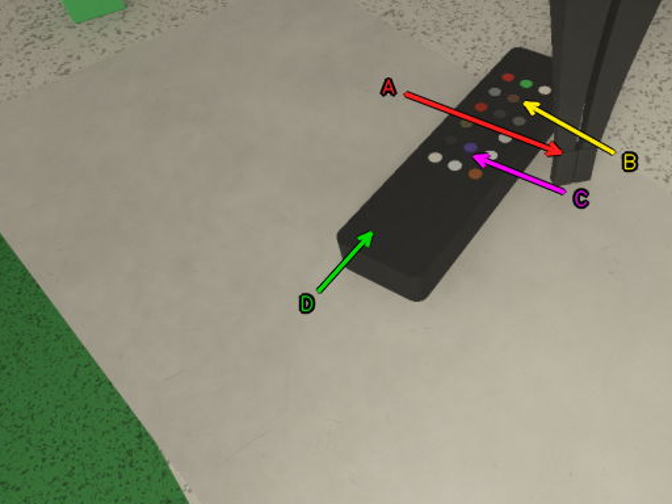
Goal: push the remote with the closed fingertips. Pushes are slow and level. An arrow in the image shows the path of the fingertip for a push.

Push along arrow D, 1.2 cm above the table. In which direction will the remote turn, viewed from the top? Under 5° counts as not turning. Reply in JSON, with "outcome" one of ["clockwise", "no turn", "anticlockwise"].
{"outcome": "no turn"}
